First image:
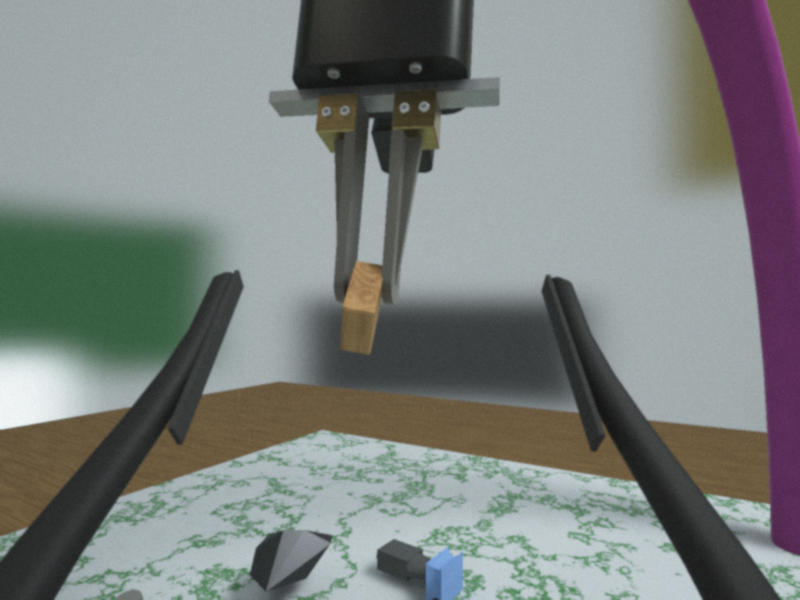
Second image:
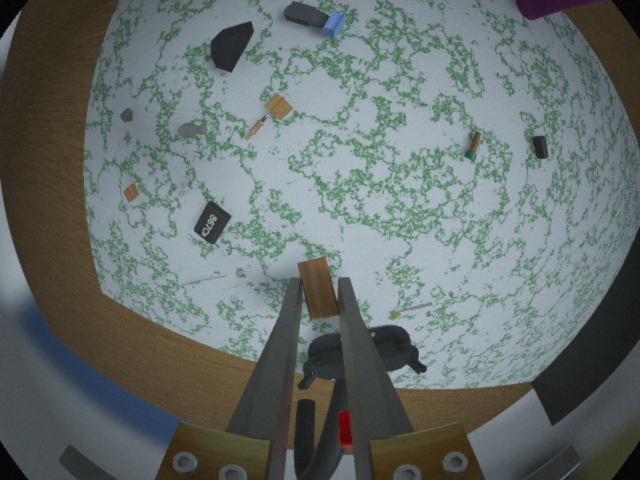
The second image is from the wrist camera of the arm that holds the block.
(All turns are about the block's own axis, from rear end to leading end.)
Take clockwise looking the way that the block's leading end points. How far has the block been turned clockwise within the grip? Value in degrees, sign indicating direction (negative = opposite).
-13

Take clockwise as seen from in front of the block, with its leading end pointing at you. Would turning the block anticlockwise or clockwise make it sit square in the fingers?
Anticlockwise

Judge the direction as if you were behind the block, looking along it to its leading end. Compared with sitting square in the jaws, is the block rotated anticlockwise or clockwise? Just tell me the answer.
Anticlockwise
